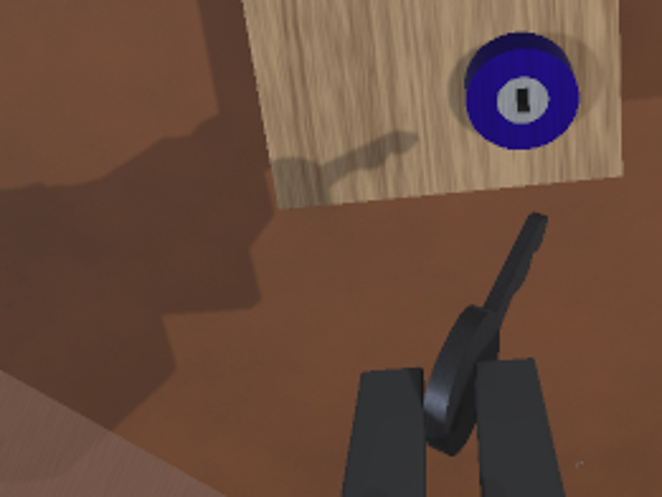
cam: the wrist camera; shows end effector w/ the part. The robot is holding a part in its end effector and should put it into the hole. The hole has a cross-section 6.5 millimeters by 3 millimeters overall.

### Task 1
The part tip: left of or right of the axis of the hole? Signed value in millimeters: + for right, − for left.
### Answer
-0.9

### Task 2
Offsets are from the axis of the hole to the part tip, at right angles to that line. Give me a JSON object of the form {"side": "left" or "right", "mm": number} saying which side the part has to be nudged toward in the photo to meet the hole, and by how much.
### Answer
{"side": "right", "mm": 0.9}

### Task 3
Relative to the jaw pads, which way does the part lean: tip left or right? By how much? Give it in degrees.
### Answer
29 degrees right

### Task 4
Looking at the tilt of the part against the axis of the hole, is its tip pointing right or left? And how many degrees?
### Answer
30 degrees right

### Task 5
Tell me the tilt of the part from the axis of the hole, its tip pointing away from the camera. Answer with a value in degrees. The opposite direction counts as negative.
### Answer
-9

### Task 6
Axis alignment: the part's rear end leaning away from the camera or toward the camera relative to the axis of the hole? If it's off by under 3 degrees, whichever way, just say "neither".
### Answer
away

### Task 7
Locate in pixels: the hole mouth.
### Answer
(522, 100)

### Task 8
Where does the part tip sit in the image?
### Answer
(540, 217)

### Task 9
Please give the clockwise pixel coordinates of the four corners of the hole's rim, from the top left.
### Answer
(515, 88), (528, 87), (529, 112), (517, 113)

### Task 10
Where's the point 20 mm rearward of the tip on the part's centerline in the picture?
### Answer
(497, 308)

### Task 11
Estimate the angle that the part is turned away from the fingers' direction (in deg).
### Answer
29

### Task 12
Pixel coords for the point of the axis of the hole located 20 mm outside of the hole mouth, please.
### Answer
(532, 148)

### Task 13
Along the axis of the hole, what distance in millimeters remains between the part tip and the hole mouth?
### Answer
41.7 mm

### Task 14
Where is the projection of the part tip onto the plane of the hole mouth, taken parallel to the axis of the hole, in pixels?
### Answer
(519, 102)

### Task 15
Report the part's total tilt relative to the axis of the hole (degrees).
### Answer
31
